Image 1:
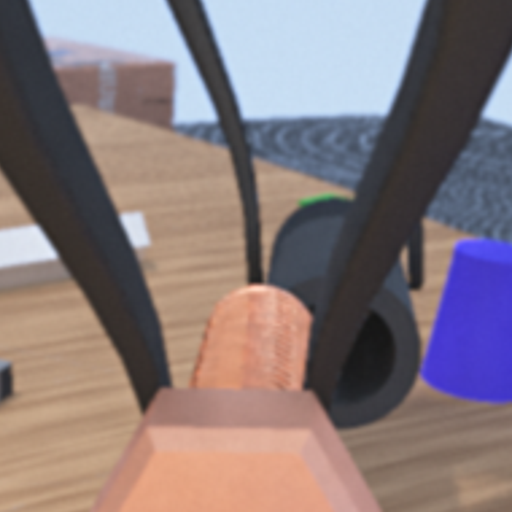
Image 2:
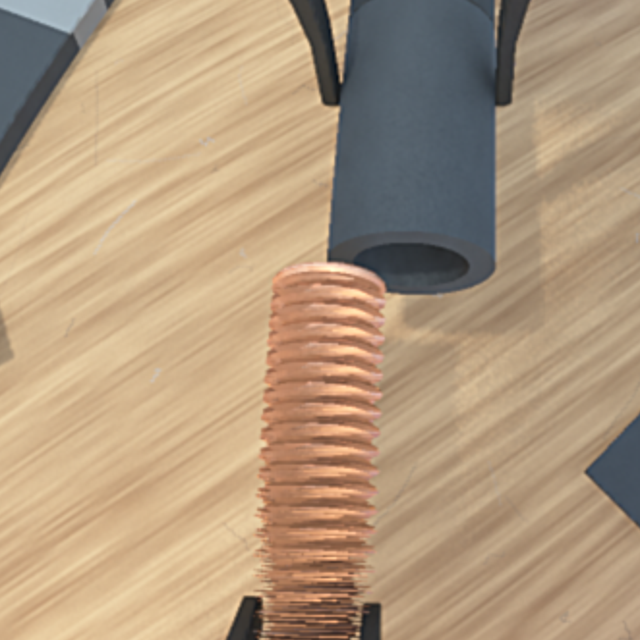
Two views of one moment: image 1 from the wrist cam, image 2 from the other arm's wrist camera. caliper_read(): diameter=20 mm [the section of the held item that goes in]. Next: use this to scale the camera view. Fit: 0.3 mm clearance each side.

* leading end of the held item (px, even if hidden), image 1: (261,337)
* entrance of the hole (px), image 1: (338,353)
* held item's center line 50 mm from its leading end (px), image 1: (245,445)
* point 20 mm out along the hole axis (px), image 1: (340,390)
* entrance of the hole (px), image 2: (411,265)
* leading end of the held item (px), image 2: (329,281)
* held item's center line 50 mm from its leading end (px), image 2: (313,580)
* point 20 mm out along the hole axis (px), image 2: (407,375)
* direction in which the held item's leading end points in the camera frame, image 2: [0.01, -0.94, 0.35]
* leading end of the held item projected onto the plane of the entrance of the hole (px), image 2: (331,253)
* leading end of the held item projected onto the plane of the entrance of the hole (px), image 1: (262,329)
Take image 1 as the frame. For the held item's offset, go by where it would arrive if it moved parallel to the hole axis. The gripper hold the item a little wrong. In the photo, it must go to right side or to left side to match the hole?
Right side
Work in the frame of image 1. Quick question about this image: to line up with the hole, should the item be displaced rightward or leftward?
It should be displaced rightward.
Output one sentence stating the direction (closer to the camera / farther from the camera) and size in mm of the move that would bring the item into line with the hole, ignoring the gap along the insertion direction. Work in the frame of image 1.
Move it 3.9 mm farther from the camera.
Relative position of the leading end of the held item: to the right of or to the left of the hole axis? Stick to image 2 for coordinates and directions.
left
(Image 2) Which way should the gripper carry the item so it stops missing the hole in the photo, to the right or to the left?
It should carry it to the right.
